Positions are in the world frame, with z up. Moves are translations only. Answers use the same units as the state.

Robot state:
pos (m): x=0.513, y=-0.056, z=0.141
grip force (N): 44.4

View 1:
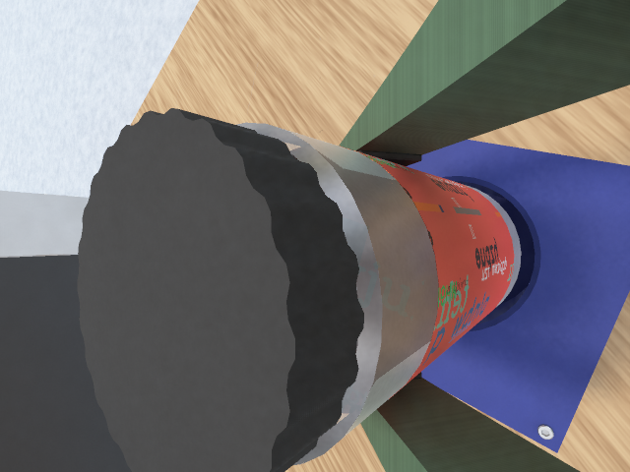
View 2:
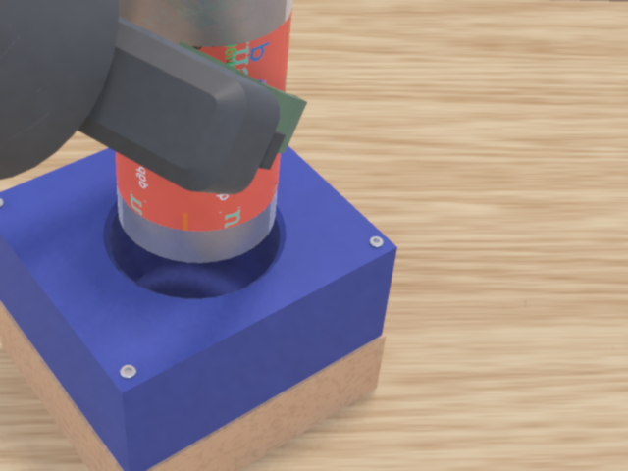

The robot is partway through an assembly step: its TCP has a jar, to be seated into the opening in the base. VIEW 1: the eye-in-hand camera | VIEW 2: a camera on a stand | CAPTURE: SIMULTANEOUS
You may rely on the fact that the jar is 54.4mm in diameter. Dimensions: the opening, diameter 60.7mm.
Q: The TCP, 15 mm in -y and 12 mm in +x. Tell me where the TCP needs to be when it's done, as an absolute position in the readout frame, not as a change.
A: x=0.525, y=-0.071, z=0.141
